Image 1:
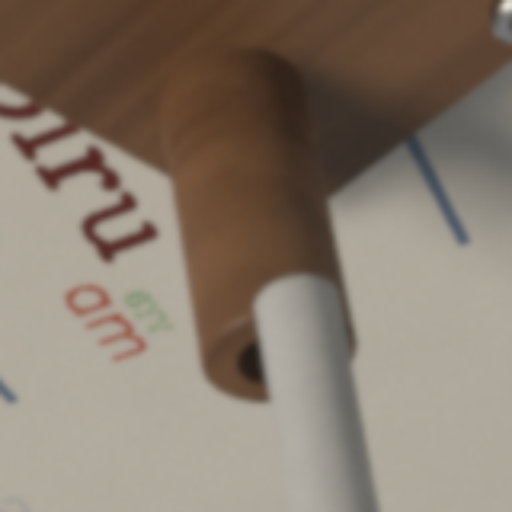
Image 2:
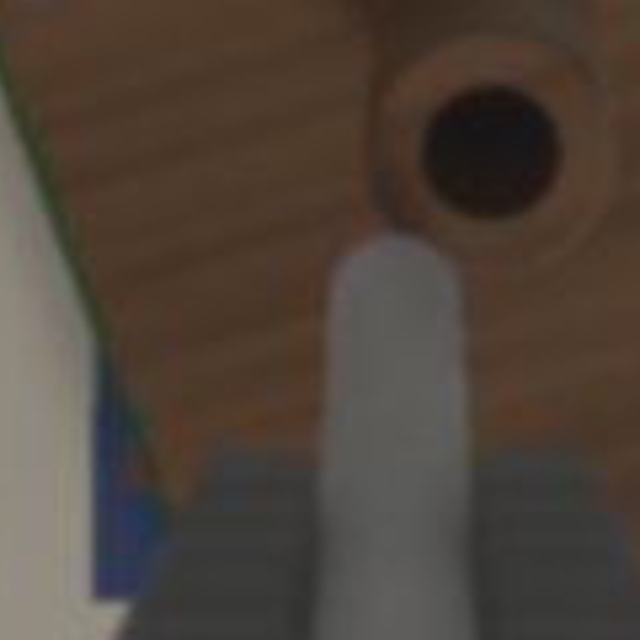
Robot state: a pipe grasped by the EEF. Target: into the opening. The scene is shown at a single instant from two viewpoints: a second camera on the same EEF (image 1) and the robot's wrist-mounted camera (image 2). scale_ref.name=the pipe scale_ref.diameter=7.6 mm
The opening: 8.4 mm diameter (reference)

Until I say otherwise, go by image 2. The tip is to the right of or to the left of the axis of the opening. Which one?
Left
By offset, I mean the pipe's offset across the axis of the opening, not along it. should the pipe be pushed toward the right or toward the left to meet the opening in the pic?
toward the right
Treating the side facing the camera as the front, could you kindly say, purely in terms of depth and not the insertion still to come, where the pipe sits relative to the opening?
Behind it
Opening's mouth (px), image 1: (280, 359)
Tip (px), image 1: (296, 302)
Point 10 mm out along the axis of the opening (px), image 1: (296, 447)
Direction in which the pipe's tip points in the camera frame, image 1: [-0.16, -0.90, 0.41]
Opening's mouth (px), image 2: (491, 153)
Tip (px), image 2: (394, 296)
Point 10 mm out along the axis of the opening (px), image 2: (493, 203)
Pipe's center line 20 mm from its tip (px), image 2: (394, 414)
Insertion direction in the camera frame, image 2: [0.01, -0.41, 0.91]
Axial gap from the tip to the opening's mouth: 1.3 mm
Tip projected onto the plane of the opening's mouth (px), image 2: (394, 289)
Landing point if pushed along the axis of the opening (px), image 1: (294, 290)
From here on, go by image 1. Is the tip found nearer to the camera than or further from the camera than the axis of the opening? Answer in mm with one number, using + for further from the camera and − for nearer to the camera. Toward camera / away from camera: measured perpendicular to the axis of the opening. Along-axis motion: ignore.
-9.8
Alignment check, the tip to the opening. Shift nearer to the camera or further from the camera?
Further
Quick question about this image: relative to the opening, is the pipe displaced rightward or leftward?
It's displaced rightward.
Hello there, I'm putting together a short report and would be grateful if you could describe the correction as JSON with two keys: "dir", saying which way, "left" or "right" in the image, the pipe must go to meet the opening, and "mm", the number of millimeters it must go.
{"dir": "left", "mm": 2.5}
